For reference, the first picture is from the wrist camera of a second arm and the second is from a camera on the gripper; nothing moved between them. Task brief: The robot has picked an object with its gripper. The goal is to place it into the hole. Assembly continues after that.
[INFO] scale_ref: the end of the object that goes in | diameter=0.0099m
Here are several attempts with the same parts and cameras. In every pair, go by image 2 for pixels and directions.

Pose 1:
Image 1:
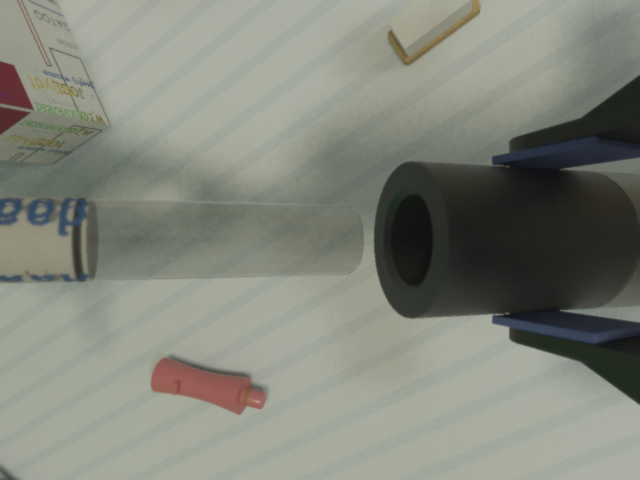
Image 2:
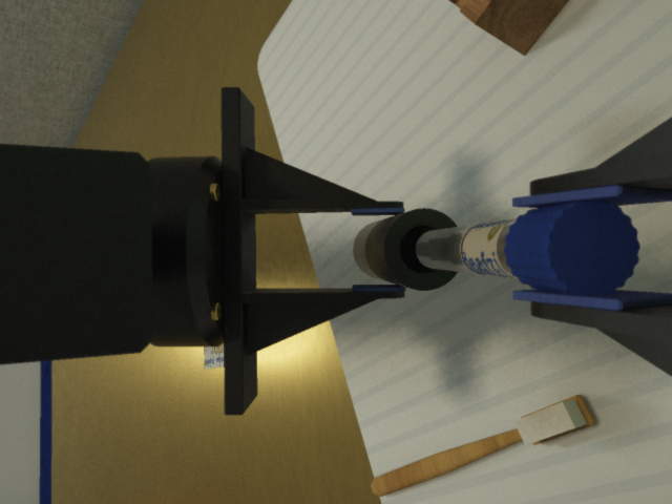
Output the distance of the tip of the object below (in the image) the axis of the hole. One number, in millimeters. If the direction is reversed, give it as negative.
0.0

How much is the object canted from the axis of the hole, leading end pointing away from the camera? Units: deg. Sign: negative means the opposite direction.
0
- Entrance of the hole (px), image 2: (424, 249)
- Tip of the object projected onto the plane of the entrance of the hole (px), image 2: (424, 249)
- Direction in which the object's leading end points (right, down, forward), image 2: [-0.10, 0.00, 0.99]
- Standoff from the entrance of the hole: 8.5 mm

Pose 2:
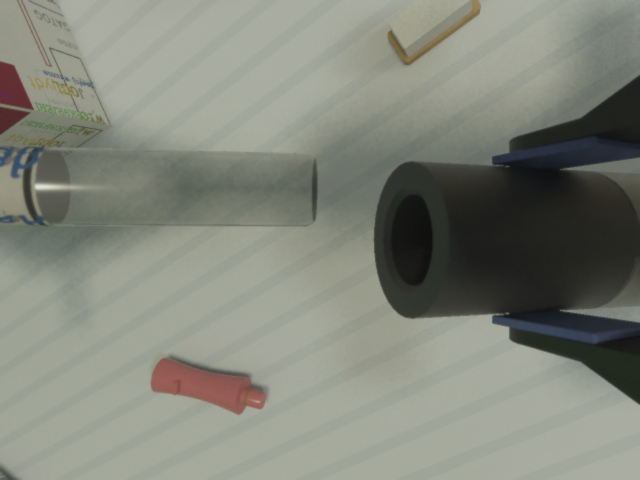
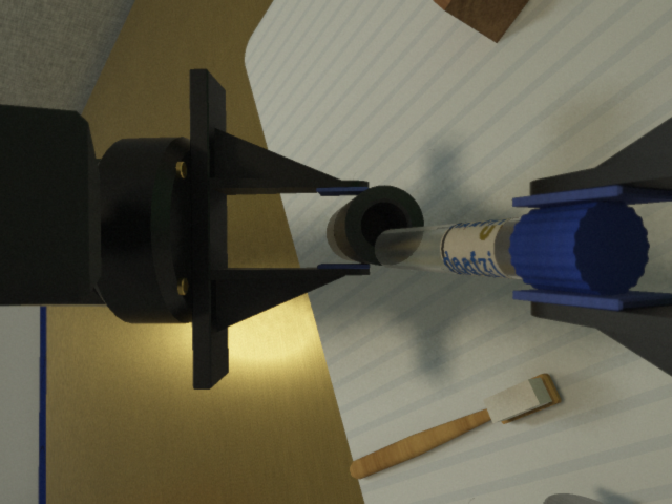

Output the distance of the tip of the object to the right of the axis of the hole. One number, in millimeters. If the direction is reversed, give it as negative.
-1.3

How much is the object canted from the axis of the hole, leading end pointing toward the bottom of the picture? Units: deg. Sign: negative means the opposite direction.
0
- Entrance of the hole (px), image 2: (384, 225)
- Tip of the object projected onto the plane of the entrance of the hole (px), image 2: (380, 249)
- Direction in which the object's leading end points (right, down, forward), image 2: [-0.31, 0.00, 0.95]
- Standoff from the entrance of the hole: 14.4 mm
